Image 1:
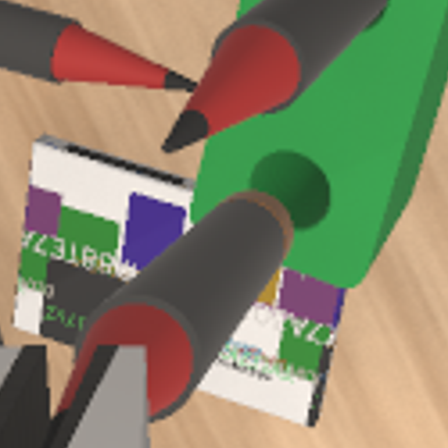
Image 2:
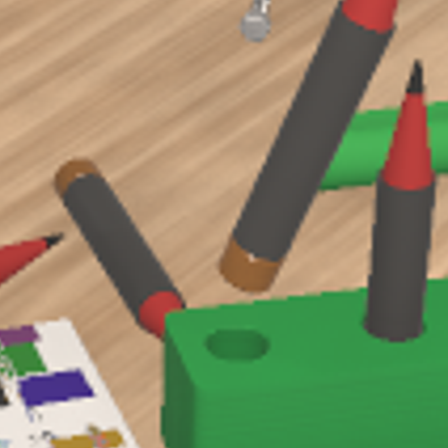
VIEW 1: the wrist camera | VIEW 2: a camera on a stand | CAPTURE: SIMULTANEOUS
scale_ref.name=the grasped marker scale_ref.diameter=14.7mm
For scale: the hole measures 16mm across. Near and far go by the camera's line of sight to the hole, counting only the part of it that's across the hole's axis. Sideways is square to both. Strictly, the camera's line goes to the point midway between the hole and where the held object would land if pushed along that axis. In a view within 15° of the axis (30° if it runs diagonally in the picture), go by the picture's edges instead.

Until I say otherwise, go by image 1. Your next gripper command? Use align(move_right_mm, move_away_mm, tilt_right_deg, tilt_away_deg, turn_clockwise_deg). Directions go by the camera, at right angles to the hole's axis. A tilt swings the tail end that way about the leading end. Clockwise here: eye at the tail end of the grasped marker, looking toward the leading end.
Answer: align(0.6, 0.8, 1, 19, 0)
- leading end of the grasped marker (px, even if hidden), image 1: [251, 231]
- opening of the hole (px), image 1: [288, 191]
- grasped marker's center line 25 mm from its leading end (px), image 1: [224, 262]
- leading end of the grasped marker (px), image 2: [243, 277]
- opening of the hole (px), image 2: [237, 343]
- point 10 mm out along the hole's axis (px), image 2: [238, 309]
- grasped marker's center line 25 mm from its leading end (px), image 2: [281, 196]
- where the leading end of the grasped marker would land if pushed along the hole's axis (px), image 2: [240, 342]
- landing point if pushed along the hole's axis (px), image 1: [288, 186]

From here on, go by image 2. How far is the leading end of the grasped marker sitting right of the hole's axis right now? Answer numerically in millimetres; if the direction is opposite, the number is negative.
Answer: 0.8
